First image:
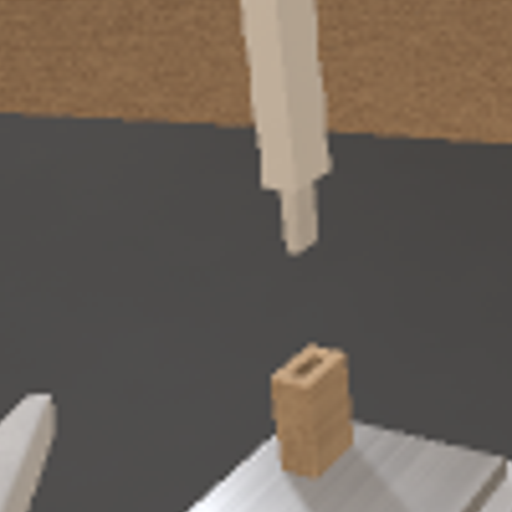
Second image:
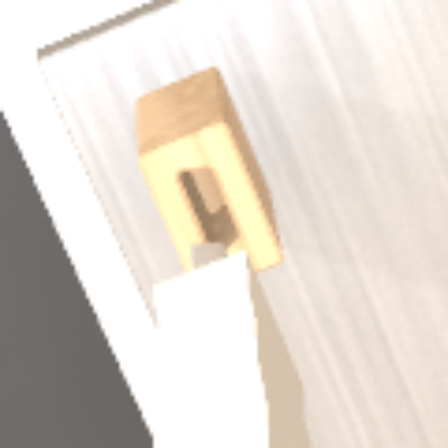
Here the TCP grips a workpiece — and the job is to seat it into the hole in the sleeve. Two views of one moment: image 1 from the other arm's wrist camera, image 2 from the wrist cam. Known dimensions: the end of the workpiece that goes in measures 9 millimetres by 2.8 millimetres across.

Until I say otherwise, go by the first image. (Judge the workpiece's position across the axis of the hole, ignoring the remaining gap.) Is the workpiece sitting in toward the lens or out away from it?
out
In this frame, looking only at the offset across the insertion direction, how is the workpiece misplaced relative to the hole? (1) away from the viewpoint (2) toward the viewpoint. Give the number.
1
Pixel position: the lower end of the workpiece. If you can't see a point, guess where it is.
[304, 245]
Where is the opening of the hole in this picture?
[308, 364]
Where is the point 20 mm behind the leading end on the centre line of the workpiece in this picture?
[294, 151]
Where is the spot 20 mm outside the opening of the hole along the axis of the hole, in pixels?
[298, 278]
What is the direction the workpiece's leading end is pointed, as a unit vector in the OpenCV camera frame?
[0.10, 0.92, 0.39]
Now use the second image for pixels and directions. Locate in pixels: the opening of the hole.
[211, 211]
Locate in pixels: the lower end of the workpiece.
[223, 280]
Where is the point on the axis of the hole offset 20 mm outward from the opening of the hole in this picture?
[219, 277]
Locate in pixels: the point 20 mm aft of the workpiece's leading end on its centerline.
[231, 363]
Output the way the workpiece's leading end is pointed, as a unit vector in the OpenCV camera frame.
[0.00, -0.37, 0.93]
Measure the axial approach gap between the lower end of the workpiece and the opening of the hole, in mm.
26.6
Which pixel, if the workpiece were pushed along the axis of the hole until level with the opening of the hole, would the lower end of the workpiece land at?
[212, 191]
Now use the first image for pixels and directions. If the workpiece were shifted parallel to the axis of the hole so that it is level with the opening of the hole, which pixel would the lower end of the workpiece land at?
[316, 361]
